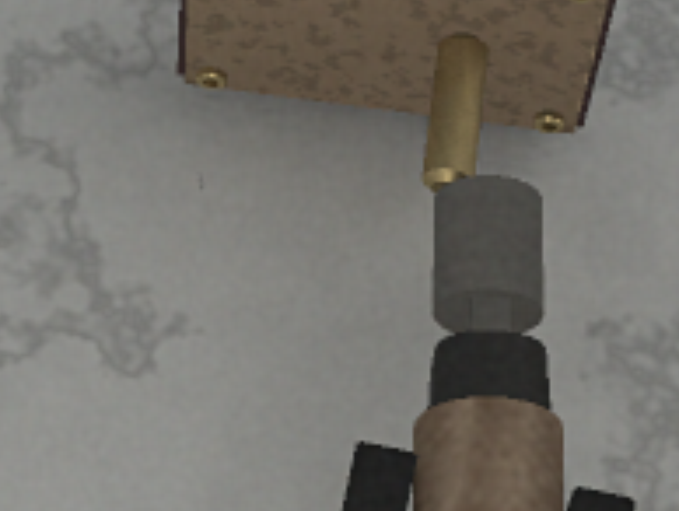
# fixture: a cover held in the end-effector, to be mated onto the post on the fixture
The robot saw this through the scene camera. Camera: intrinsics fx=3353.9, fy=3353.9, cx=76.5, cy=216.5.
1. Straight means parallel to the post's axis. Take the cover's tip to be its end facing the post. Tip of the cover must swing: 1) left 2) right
2
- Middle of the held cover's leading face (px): (488, 200)
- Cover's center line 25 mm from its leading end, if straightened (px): (474, 322)

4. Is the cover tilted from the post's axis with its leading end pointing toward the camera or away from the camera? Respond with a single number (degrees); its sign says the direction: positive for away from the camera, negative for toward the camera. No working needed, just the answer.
0
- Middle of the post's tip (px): (447, 189)
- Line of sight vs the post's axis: 62°
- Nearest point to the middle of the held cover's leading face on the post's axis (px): (446, 194)
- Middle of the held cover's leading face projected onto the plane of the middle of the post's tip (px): (488, 195)

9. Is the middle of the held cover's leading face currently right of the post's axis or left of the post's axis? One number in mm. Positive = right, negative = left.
7.6

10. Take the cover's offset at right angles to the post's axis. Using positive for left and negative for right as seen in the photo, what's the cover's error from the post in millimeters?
-7.6 mm
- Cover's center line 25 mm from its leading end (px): (488, 323)
